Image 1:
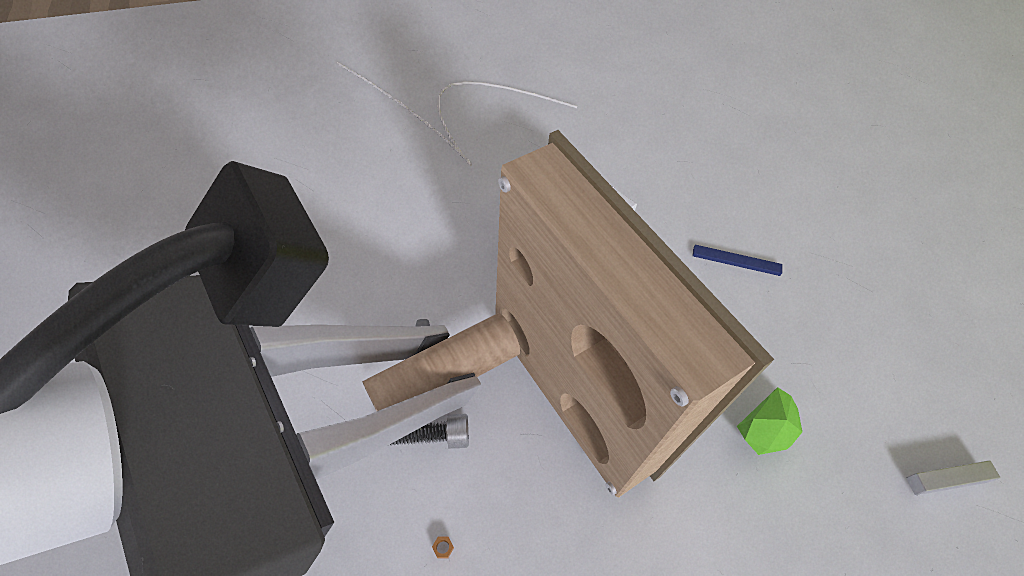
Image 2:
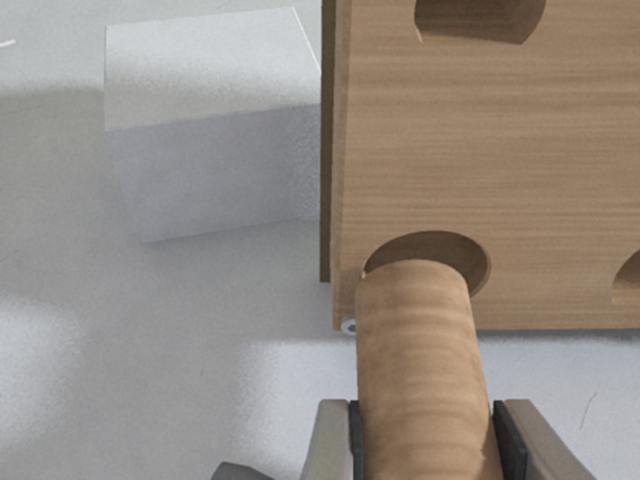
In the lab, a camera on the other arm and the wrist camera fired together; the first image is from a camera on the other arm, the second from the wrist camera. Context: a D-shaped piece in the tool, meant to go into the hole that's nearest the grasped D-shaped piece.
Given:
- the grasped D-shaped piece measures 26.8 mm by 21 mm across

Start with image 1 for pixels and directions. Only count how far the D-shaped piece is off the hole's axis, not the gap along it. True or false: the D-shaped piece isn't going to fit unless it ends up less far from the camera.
True
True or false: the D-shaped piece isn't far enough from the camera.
False
